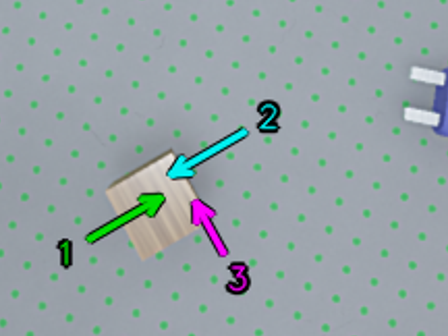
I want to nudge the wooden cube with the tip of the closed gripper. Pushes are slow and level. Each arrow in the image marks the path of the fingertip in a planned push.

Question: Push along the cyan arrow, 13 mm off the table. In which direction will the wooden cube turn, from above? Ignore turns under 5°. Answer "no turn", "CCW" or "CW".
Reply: CCW
